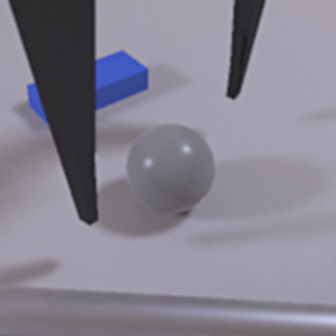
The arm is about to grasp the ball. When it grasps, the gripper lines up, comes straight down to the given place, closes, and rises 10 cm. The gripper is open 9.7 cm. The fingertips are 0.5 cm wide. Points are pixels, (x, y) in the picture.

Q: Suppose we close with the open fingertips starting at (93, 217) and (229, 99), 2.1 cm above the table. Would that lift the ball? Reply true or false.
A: true
